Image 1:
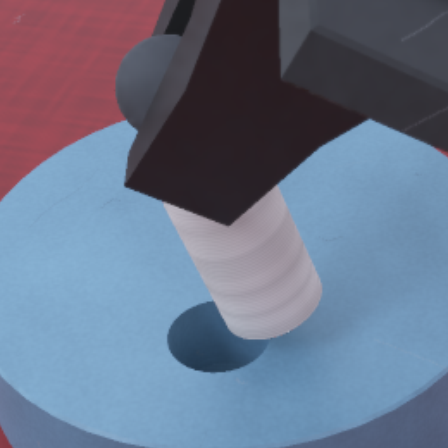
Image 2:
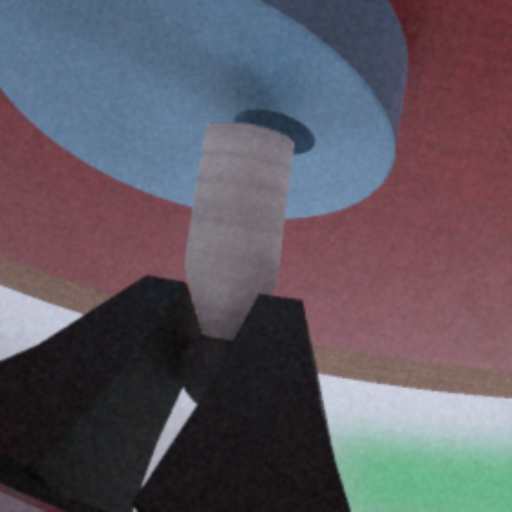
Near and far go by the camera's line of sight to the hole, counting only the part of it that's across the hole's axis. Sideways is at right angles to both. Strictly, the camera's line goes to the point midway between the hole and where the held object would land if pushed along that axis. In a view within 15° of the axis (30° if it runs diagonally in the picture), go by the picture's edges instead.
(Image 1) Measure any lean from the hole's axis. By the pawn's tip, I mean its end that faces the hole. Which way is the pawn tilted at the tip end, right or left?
Right
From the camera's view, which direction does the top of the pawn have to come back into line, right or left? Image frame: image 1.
Right
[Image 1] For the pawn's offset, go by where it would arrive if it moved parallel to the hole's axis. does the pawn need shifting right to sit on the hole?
no
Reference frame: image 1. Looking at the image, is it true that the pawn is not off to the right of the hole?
No
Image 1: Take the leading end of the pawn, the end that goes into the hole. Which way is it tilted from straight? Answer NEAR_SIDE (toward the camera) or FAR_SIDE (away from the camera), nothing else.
NEAR_SIDE
